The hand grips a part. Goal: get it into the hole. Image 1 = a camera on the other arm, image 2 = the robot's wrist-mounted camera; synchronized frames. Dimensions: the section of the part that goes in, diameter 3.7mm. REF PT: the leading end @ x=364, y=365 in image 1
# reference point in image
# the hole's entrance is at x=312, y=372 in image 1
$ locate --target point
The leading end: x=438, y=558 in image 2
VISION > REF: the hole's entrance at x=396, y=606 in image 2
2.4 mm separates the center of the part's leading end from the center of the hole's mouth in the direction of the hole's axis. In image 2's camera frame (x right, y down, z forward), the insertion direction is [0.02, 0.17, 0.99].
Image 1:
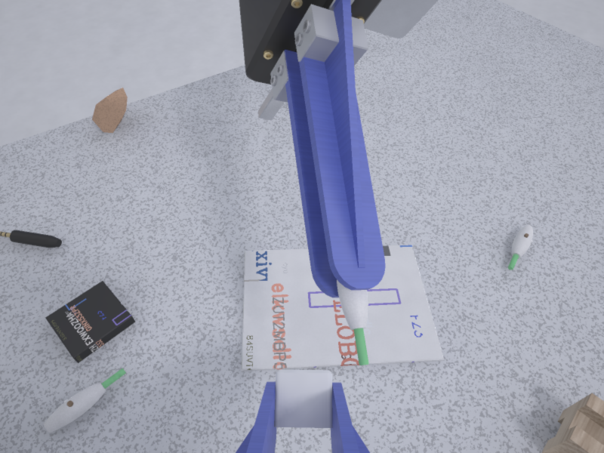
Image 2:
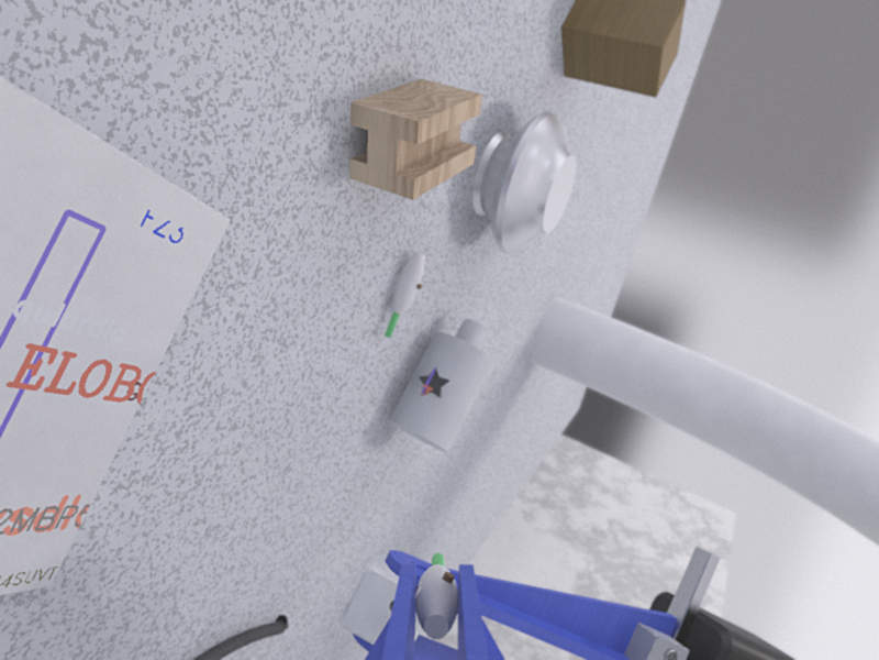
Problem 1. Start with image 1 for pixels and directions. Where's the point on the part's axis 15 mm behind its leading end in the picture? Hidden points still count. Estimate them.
x=357, y=324
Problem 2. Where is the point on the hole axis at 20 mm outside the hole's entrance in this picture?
x=312, y=319
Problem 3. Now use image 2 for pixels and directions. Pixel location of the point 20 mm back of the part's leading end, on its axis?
x=437, y=583
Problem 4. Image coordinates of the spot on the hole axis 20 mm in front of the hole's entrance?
x=389, y=626
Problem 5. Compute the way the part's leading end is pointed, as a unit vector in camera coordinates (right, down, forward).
[0.01, 0.01, 1.00]
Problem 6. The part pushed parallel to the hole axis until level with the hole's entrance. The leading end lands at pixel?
x=438, y=556
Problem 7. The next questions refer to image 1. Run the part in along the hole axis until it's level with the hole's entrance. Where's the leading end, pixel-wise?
x=364, y=371
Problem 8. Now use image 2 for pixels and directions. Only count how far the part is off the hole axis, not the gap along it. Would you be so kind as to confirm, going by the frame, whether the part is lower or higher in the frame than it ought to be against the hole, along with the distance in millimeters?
Higher, 14.9 mm
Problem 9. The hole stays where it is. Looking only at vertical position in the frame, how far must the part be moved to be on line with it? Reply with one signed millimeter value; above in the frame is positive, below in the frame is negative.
-14.9 mm
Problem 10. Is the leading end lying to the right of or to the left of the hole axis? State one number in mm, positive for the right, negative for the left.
+13.1
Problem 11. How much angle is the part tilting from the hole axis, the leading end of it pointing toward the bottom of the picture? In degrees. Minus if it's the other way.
-9.0
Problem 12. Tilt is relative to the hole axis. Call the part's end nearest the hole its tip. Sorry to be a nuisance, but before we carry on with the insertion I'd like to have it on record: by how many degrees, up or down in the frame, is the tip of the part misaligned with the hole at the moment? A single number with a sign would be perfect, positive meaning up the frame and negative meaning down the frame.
+9.0°
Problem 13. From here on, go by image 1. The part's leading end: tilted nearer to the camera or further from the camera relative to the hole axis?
further
